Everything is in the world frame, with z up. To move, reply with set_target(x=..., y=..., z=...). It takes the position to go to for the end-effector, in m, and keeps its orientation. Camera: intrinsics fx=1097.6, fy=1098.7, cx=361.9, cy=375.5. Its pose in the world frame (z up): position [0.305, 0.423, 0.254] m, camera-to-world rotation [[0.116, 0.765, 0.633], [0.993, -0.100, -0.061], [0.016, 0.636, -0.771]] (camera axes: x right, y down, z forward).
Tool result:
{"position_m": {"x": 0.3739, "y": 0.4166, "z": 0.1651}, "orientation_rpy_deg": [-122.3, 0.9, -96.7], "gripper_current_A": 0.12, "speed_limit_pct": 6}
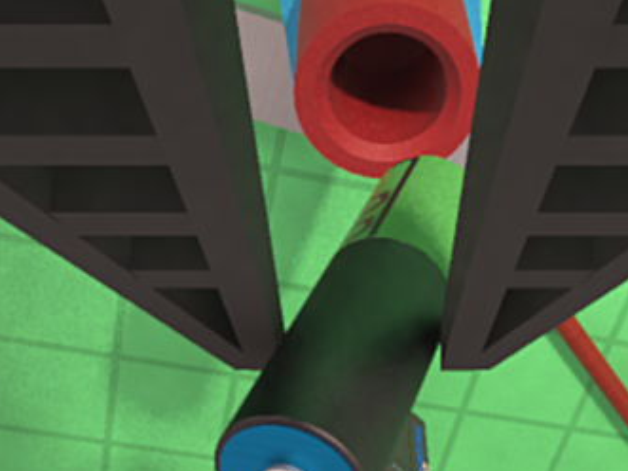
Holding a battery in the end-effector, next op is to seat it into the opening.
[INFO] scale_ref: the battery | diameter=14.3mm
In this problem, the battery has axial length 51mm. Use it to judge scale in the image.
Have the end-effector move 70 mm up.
set_target(x=0.3739, y=0.4166, z=0.2351)
